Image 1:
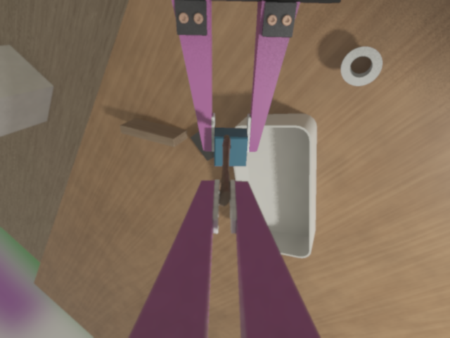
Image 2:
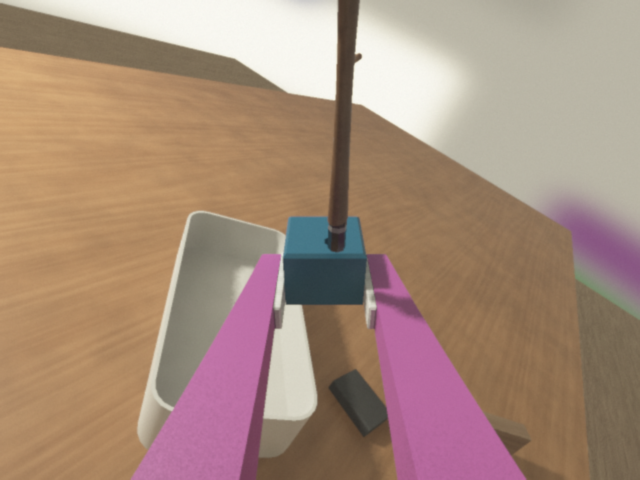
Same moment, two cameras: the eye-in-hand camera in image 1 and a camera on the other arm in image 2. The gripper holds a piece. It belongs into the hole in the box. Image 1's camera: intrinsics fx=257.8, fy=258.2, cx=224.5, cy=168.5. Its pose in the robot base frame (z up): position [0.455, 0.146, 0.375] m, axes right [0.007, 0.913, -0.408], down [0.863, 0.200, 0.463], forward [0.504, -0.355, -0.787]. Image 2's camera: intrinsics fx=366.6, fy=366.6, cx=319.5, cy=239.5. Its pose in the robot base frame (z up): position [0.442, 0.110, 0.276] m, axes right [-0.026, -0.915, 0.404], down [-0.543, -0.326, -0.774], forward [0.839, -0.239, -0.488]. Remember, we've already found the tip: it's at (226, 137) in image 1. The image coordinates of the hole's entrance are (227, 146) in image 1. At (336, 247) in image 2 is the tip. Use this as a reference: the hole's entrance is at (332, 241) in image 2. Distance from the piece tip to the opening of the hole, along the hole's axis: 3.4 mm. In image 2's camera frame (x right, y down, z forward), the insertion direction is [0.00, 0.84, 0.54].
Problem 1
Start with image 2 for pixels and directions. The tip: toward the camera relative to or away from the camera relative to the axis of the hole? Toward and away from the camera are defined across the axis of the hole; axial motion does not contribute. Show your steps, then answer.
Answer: Image 2: tip at (336, 247), hole at (332, 241)
Image 1: tip at (226, 137), hole at (227, 146)
Let g be the gap along the axis, d the offset away from image 2's camera, and s the offset to the right in image 2
s ≈ 1.0 mm
In image 2 it looks -1.7 mm out along the axis: 0.84 g + 0.55 d = -1.7
In image 1 it looks -6.1 mm out along the axis: 0.43 g + 0.9 d - 0.07 s = -6.1
Solving: g = 3.4 mm, d = -8.3 mm
Answer: Toward
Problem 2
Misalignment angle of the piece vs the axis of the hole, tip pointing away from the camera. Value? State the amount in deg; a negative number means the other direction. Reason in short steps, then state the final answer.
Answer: If it were straight, the piece would be seen about 56° from end-on
It's seen about 55° from end-on
Its back end leans 56 - 55 = 1° toward the camera, so its tip points away from the camera
Answer: 1
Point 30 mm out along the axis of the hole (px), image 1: (227, 168)
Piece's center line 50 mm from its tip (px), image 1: (225, 175)
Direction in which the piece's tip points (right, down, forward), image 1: [0.02, -0.48, 0.88]
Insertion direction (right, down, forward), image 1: [0.00, -0.50, 0.86]
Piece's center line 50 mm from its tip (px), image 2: (346, 37)
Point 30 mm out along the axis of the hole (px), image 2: (335, 141)
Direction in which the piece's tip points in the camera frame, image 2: [-0.02, 0.83, 0.56]
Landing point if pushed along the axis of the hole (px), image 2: (336, 258)
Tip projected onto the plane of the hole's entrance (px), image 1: (226, 135)
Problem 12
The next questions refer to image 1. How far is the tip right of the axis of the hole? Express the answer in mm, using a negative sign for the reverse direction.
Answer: -0.4
